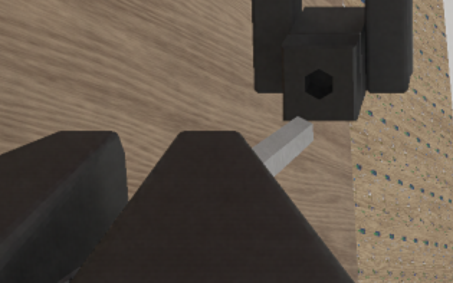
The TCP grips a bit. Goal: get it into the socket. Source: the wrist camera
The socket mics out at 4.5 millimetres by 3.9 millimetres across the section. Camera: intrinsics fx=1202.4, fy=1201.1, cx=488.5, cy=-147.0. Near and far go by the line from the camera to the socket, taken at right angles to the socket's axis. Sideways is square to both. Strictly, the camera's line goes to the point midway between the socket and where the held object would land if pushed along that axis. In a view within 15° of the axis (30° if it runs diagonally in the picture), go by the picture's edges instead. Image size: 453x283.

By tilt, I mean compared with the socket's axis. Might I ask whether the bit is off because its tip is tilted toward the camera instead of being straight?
No
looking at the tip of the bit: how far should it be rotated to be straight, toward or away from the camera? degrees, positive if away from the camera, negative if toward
-13°
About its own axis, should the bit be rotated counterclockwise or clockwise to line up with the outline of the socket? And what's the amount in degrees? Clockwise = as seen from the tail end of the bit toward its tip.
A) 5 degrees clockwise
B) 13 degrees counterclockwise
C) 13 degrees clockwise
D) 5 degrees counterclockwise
A
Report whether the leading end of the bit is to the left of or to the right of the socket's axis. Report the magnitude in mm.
0.2 mm right
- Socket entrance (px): [318, 84]
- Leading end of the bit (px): [298, 133]
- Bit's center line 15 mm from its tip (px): [280, 147]
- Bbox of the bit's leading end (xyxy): [284, 117, 313, 149]
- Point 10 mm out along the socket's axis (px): [308, 107]
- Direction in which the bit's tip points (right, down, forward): [-0.02, 0.12, 0.99]
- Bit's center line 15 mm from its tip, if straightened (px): [278, 179]
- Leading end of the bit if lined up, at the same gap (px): [297, 132]
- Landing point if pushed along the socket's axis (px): [320, 84]
